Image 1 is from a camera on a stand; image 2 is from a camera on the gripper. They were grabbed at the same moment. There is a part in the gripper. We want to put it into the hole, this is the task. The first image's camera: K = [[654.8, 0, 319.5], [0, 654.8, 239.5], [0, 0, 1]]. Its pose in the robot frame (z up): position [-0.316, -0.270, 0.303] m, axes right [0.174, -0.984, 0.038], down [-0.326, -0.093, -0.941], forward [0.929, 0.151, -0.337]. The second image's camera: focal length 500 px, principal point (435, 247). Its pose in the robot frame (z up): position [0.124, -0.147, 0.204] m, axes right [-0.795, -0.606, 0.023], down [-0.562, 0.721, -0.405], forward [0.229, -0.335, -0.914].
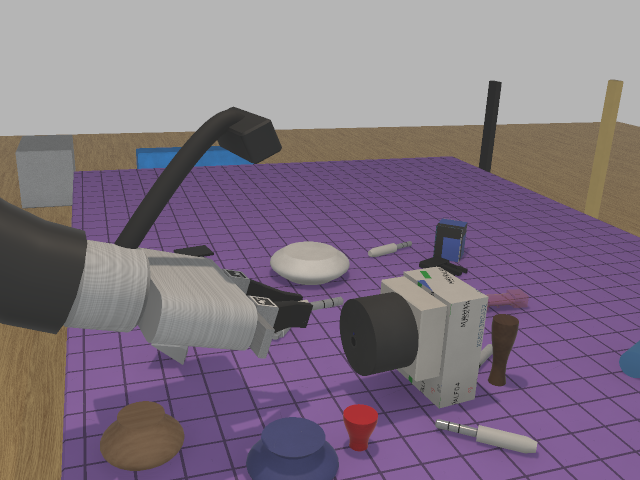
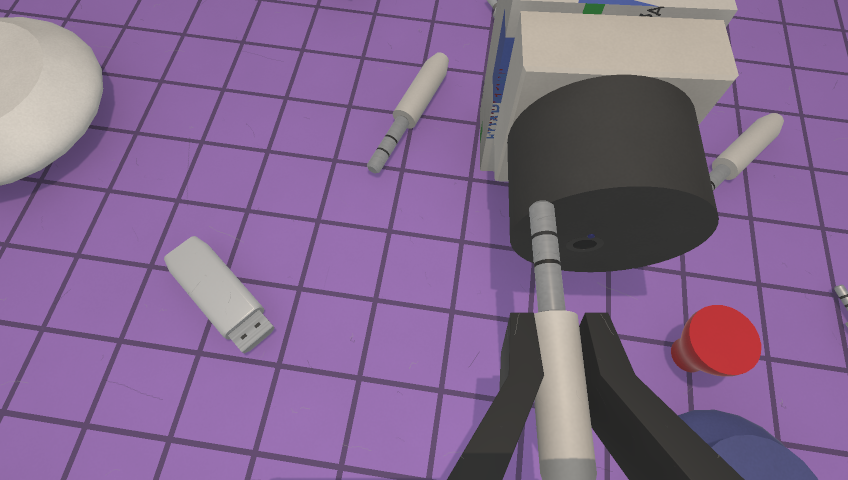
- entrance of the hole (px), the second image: (584, 244)
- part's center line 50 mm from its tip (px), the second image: (561, 406)

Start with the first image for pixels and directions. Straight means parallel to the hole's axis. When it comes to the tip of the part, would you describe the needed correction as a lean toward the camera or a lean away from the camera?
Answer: Toward

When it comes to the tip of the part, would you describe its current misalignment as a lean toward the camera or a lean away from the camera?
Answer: Away
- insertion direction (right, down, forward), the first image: [0.90, -0.11, 0.41]
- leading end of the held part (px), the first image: (342, 300)
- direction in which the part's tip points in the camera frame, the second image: [0.00, -0.92, 0.40]
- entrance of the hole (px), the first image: (353, 341)
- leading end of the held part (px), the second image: (541, 204)
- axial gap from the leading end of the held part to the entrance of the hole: 1.1 mm
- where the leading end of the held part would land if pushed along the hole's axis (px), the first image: (343, 300)

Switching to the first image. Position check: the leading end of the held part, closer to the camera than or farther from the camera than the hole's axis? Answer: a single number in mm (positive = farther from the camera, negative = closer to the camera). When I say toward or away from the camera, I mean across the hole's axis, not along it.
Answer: 3.7

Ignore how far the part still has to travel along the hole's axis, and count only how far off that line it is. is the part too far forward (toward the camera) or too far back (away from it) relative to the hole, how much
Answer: too far back, 3.7 mm
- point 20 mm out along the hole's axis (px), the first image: (329, 346)
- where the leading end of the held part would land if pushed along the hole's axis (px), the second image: (540, 200)

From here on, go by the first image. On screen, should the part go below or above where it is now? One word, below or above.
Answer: below

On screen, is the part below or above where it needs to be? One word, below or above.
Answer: above
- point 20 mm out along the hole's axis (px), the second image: (590, 307)
